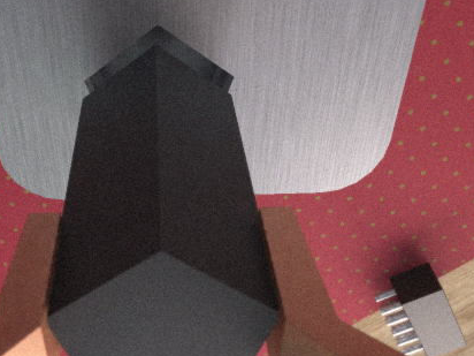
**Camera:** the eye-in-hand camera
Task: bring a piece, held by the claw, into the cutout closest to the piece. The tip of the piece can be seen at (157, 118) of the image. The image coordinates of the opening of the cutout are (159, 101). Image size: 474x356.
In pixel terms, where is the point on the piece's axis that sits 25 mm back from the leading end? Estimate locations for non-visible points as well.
(158, 168)
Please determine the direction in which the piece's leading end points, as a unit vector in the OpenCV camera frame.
[-0.01, -0.64, 0.77]
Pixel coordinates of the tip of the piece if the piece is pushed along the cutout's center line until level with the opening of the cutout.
(156, 101)
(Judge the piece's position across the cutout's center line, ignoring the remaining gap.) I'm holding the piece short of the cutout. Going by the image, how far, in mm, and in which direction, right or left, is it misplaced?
1 mm, left
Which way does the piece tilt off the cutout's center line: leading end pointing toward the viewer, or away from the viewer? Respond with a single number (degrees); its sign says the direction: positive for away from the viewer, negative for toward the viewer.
0
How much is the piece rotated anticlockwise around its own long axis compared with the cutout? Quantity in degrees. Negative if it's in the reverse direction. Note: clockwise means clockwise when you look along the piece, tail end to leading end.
0
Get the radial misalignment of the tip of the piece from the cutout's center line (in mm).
1
